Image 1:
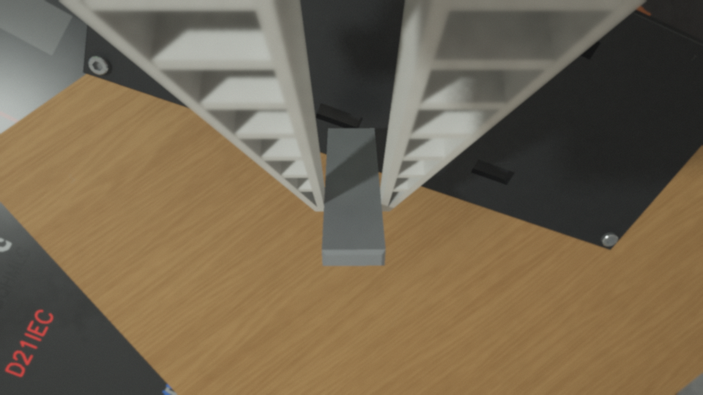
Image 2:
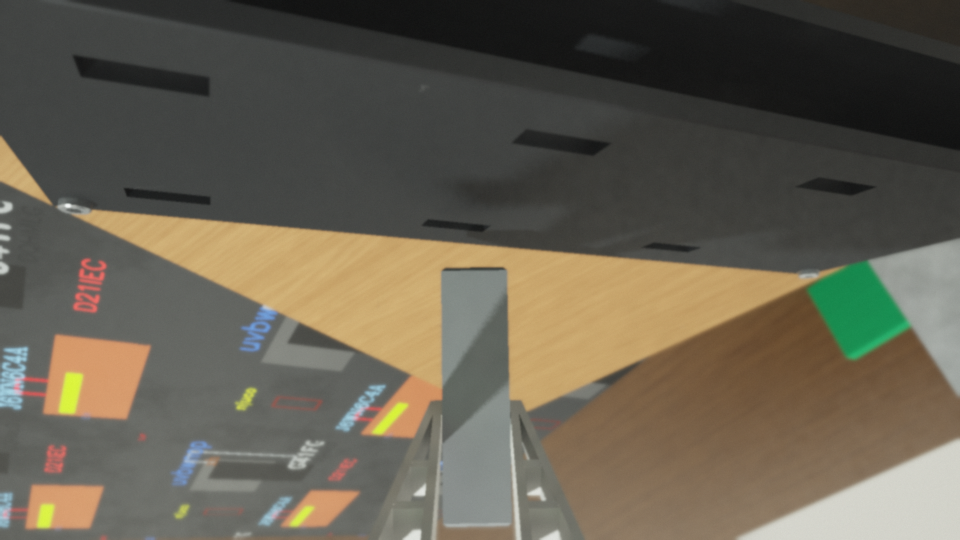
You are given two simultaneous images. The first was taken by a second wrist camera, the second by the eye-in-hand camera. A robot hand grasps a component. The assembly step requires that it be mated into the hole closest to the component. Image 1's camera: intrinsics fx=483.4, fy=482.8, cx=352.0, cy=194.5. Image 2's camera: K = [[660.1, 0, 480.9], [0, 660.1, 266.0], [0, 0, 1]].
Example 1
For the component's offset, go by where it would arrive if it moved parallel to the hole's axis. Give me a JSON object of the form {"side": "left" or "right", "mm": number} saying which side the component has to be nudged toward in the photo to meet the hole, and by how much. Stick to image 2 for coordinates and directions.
{"side": "left", "mm": 4.6}

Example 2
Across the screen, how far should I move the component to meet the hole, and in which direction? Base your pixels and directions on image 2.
4.6 mm to the left

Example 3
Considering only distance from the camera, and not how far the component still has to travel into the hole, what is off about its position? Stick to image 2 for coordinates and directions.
It is too far from the camera

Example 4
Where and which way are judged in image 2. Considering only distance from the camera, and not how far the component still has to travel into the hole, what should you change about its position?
Move it closer to the camera

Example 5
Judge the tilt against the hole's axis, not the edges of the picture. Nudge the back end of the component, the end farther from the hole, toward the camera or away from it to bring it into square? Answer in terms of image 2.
Toward the camera

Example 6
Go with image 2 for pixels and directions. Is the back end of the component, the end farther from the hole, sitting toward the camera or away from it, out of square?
Away from it

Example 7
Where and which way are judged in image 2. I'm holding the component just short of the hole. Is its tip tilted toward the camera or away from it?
Toward the camera.
